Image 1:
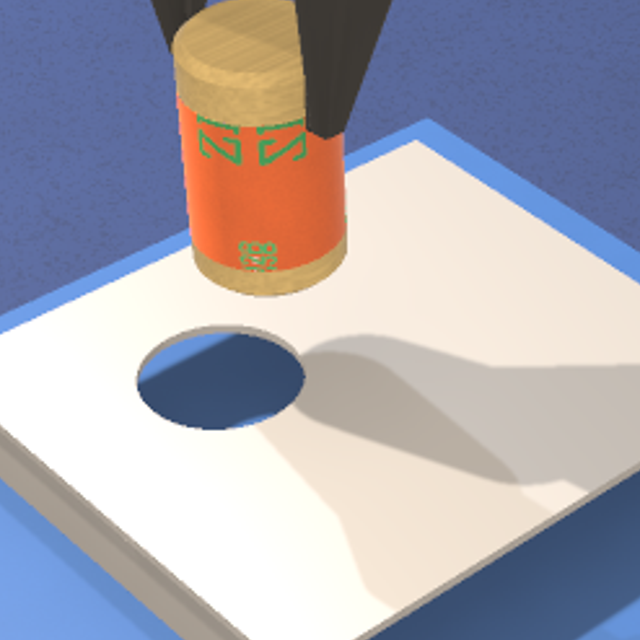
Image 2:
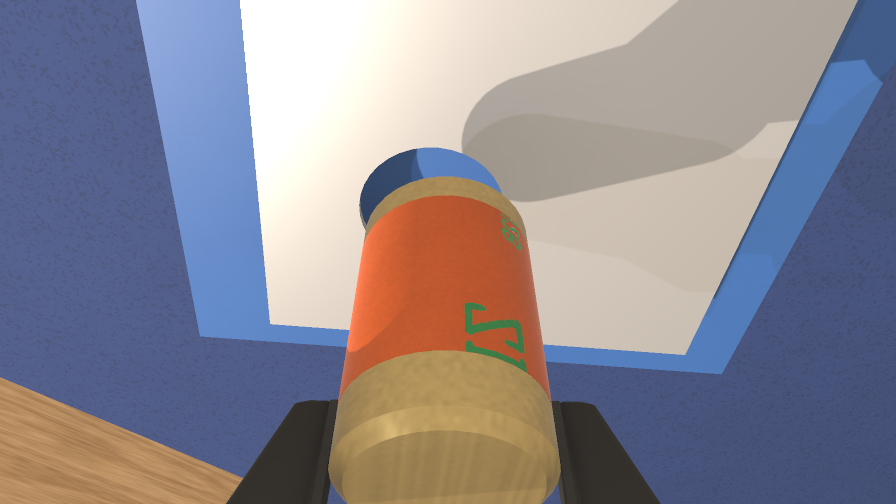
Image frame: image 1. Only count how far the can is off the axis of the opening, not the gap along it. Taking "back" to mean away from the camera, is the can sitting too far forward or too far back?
too far back
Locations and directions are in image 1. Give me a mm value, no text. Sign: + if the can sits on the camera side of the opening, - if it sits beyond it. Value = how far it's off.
-5.3
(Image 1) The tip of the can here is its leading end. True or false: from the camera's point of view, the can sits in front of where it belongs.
False
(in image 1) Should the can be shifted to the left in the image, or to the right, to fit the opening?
It should be shifted to the left.
